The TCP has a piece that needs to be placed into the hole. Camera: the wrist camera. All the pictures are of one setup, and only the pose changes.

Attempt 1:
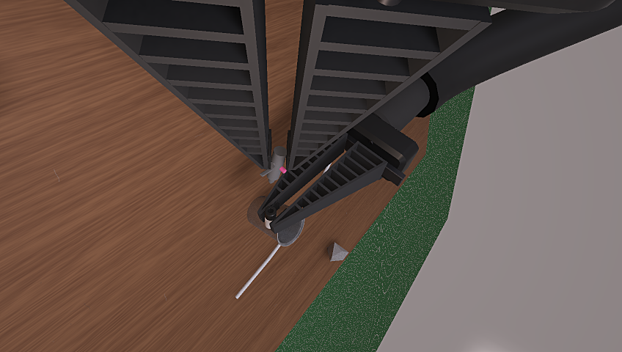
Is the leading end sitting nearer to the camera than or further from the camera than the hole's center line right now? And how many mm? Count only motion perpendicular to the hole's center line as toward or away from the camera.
10.2 mm nearer
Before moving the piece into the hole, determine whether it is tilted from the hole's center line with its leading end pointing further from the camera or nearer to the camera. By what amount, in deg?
2.7° nearer
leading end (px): [270, 182]
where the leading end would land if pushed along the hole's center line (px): [270, 222]
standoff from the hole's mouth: 54.2 mm

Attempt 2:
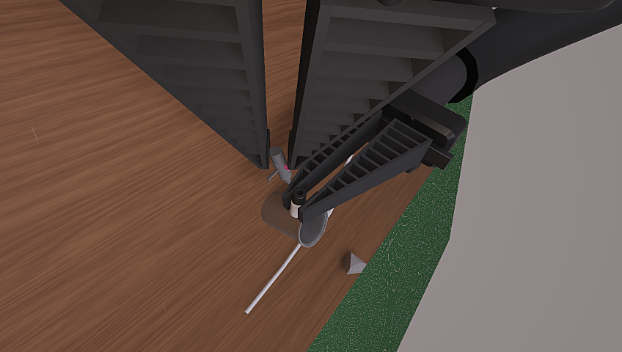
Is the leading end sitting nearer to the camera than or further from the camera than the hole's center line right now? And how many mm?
0.8 mm nearer
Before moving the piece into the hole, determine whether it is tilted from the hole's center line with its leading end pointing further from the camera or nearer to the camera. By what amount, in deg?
2.5° further
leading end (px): [288, 182]
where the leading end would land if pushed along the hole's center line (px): [288, 192]
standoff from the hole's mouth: 9.5 mm

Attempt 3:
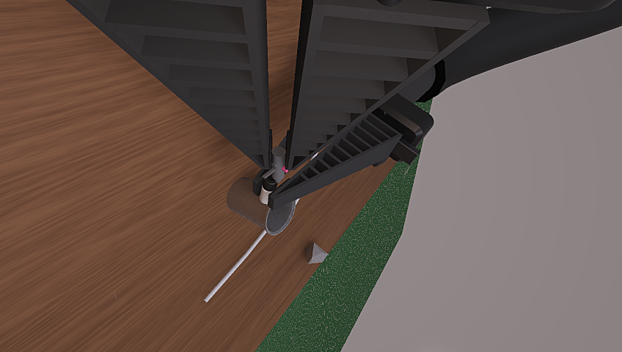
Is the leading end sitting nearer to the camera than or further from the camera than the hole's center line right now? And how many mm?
3.0 mm nearer
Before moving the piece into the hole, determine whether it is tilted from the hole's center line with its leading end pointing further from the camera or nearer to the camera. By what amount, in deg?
3.6° further
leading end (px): [277, 182]
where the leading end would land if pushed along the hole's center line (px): [277, 183]
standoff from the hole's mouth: 1.3 mm

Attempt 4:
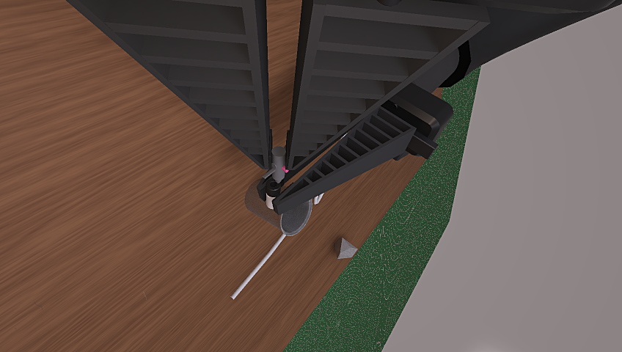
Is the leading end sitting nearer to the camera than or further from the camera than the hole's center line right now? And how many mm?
0.1 mm further
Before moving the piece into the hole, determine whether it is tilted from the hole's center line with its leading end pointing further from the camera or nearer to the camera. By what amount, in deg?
0.0°
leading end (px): [278, 182]
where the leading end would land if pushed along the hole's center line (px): [278, 184]
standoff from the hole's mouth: 2.1 mm

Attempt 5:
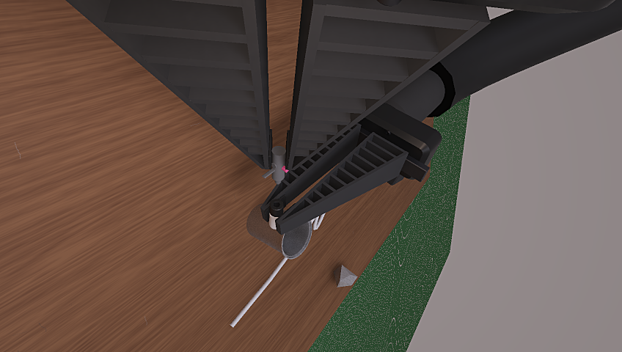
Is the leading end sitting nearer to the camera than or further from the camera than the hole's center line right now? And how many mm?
1.2 mm further
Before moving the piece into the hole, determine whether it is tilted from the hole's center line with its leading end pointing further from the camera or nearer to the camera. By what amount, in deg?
3.3° further
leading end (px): [277, 183]
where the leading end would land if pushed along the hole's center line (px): [276, 202]
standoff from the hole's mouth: 19.8 mm
